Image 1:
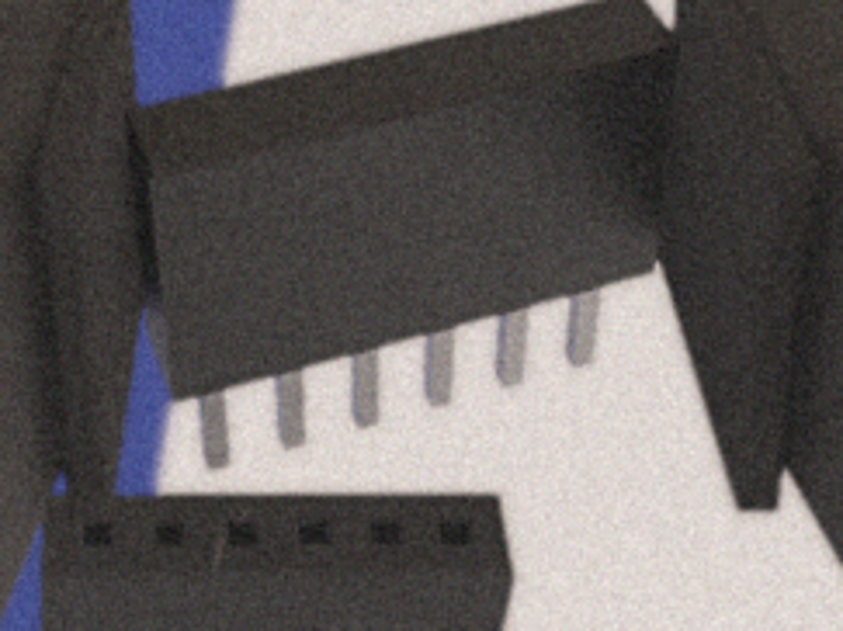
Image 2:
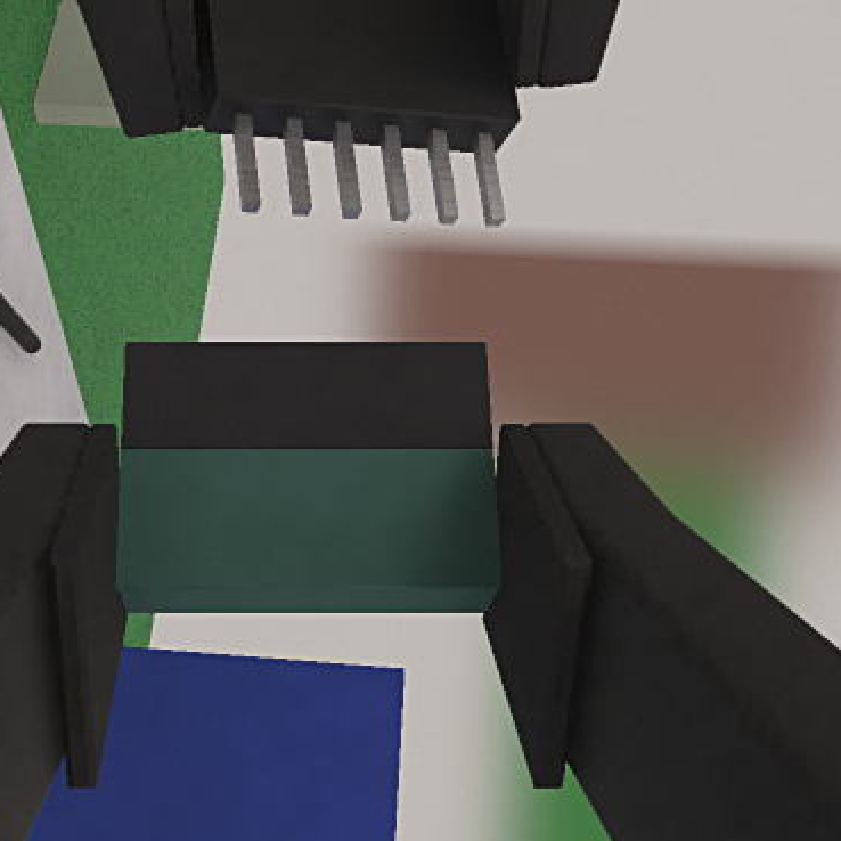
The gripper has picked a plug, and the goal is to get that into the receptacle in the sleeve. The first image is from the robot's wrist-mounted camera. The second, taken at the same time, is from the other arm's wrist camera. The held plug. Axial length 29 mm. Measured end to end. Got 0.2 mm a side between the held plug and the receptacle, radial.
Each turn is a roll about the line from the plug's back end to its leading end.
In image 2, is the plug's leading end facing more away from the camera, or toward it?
Toward
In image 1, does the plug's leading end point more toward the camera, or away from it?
Away
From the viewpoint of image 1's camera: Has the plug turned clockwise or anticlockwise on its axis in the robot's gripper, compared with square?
Anticlockwise
